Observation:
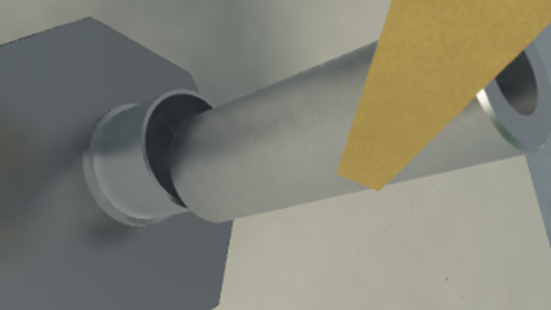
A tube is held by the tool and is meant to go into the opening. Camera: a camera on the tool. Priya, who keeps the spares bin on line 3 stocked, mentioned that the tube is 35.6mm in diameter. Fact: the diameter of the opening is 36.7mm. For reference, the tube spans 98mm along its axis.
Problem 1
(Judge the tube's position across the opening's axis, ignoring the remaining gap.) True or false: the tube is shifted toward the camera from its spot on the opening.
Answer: False
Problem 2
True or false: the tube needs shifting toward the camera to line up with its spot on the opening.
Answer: True
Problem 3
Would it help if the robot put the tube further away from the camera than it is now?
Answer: No
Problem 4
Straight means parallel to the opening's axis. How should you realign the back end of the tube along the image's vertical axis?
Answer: Tilt it down
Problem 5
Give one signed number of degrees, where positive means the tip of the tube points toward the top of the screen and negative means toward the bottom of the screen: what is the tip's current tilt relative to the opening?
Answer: -2
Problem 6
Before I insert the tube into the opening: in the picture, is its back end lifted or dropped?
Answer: Lifted
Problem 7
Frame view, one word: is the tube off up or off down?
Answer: down
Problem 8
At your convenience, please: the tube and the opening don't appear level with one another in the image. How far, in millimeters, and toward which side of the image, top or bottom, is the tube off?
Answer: Toward the bottom, 7.9 mm
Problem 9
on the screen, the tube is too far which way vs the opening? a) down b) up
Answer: a
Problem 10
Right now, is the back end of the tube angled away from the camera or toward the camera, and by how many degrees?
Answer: Away from the camera, 2 degrees
